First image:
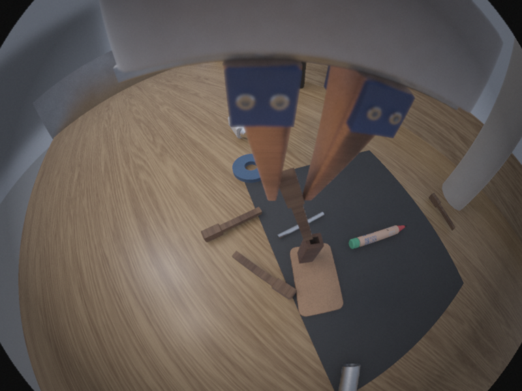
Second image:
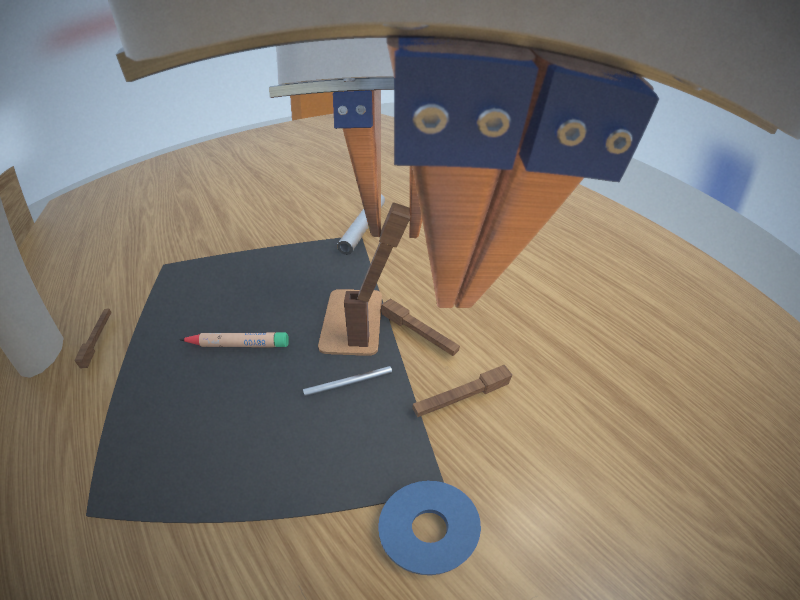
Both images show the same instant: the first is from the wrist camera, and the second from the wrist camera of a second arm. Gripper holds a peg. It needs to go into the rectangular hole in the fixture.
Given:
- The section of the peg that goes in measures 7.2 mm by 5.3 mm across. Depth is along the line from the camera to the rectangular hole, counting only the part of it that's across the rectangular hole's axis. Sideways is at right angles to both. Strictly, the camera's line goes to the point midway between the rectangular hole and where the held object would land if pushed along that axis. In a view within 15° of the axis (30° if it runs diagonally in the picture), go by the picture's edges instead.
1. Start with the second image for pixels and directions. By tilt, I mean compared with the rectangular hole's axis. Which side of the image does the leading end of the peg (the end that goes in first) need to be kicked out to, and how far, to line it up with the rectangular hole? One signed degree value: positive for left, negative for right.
-17.9°
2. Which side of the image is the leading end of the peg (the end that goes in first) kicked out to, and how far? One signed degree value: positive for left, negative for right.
17.9°
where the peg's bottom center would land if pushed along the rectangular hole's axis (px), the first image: (307, 238)
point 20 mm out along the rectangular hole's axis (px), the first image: (320, 229)
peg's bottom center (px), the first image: (307, 237)
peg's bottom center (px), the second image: (363, 297)
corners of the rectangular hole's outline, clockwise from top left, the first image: (308, 237), (318, 236), (319, 243), (310, 244)
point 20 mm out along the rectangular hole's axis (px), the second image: (354, 271)
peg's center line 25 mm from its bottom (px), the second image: (375, 270)
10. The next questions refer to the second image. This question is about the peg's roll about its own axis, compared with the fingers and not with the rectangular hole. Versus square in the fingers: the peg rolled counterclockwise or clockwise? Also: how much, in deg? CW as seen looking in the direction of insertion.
Unclear from this view: probably between 18.0° clockwise and 10.0° counterclockwise. I'd look again from closer, or from another side.
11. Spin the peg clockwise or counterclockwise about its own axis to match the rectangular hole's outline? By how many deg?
Unclear from this view: probably between 15.0° clockwise and 13.0° counterclockwise. A closer look or another angle would help.
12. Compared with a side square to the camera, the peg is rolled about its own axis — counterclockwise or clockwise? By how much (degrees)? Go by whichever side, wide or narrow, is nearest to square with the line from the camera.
Can't tell exactly from this view: probably between 15.0° clockwise and 18.0° counterclockwise. A closer look or another angle would help.
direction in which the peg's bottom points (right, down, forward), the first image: [0.35, 0.63, 0.69]
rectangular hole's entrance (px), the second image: (355, 296)
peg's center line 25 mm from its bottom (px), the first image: (302, 221)
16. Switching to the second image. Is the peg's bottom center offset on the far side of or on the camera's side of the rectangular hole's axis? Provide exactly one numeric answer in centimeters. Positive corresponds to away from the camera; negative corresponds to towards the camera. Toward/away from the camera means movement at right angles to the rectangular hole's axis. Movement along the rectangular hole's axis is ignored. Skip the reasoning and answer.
-0.4
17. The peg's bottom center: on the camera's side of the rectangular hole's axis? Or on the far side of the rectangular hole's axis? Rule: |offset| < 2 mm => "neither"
camera's side
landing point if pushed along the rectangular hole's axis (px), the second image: (363, 299)
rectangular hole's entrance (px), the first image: (314, 240)
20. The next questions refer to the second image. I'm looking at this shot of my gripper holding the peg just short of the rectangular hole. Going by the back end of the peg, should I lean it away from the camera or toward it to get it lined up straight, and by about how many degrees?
Away from the camera, 8.8°
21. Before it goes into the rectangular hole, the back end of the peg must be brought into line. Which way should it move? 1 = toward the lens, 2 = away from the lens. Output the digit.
2
